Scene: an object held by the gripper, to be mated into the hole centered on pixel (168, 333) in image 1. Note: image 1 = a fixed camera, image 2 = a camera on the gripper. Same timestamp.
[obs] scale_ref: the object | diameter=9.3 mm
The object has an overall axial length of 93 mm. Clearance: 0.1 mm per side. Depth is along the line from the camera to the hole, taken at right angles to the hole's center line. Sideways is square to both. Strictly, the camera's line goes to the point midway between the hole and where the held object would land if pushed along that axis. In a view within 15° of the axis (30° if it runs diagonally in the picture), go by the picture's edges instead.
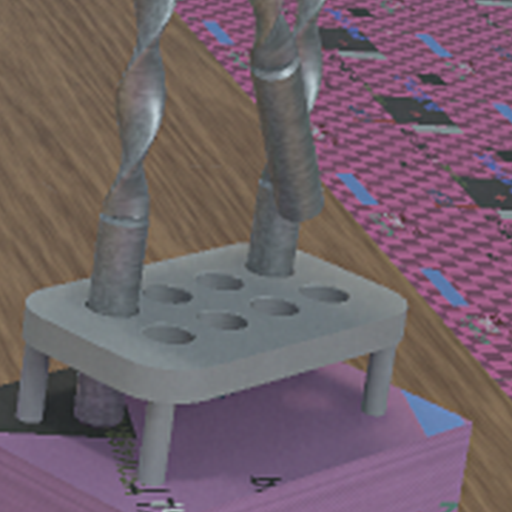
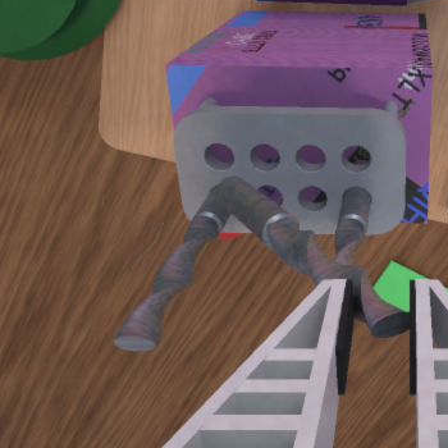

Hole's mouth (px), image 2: (356, 159)
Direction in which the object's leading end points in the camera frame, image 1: [0.11, 0.65, 0.75]

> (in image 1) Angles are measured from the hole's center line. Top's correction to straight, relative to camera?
32° away from the camera.

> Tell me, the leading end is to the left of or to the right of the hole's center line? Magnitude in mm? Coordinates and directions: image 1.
21.1 mm right

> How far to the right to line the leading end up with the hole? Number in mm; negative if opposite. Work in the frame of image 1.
-21.1

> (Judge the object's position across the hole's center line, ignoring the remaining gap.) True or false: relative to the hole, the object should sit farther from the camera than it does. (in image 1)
False

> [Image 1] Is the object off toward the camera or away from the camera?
away from the camera
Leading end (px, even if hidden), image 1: (300, 206)

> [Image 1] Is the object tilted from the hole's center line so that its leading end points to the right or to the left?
Right

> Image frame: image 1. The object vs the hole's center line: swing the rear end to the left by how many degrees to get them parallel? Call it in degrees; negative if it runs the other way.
-13
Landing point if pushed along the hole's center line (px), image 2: (246, 164)
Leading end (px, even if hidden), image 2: (230, 190)
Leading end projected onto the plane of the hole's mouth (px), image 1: (286, 296)
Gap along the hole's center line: 18.7 mm
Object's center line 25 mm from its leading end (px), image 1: (284, 119)
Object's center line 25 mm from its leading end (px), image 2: (259, 213)
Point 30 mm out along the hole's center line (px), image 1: (189, 180)

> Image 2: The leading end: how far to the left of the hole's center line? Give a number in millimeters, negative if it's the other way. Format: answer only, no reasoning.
31.9
